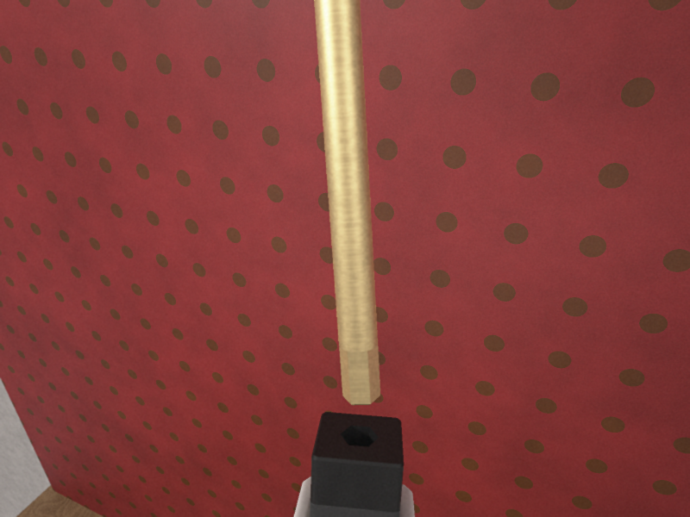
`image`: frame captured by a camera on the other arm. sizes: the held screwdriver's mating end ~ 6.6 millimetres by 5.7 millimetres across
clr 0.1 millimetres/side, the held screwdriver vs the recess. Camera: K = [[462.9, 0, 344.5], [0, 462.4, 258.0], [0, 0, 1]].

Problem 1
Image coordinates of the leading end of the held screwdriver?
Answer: [361, 397]

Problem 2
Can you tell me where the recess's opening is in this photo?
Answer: [359, 435]

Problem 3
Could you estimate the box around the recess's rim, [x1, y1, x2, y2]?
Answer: [341, 425, 377, 446]

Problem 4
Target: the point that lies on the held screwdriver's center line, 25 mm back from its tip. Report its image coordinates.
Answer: [353, 257]

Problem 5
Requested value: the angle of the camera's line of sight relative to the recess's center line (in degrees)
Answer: 56

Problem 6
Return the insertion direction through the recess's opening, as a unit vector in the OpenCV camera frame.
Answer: [-0.04, 0.97, 0.23]

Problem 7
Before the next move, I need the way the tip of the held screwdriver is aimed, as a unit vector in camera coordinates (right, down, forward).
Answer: [0.06, 0.97, 0.22]

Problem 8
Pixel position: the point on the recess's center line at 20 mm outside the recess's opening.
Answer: [365, 330]

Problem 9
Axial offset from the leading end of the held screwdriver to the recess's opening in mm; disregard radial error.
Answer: 7.5 mm

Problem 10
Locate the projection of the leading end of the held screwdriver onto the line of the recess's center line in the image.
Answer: [361, 397]

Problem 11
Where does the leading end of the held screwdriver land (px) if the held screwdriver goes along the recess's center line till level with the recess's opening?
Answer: [359, 435]

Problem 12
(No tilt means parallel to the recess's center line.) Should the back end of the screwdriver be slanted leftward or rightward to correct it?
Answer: It should be slanted rightward.

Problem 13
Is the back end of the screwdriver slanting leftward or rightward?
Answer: It slants leftward.

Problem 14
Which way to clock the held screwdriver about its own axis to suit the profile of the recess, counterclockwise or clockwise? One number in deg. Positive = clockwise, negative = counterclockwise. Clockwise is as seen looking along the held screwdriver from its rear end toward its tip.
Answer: 0

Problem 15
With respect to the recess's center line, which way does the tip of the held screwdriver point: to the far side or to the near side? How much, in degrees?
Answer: 0°
